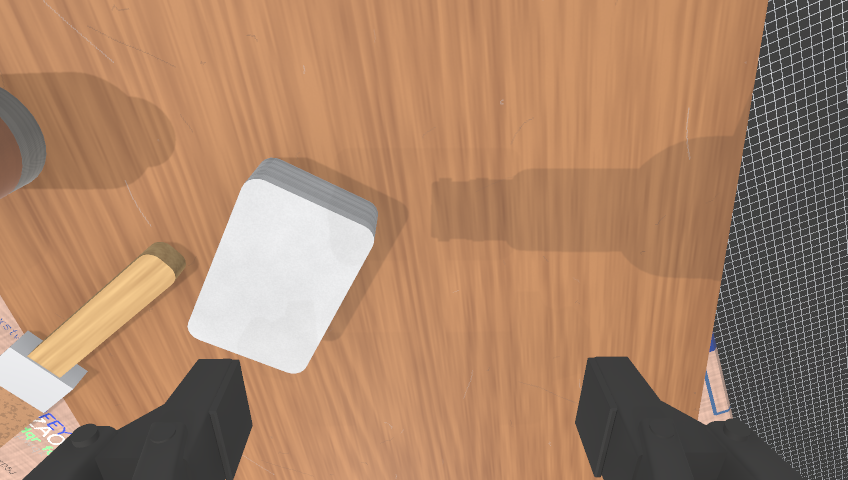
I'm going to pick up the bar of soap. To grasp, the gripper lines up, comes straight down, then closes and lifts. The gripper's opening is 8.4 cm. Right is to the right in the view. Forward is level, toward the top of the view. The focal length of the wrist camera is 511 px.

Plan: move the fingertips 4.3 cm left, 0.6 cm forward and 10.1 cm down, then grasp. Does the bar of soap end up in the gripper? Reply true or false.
true
